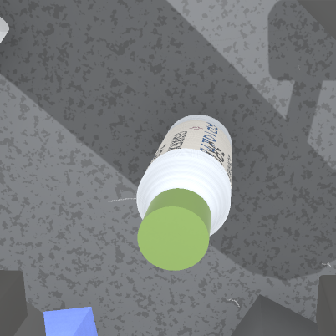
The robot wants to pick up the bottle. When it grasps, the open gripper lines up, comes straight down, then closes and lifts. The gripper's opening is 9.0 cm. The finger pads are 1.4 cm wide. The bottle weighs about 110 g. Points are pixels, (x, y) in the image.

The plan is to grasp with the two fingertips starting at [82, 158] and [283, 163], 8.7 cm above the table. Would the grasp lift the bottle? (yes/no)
no
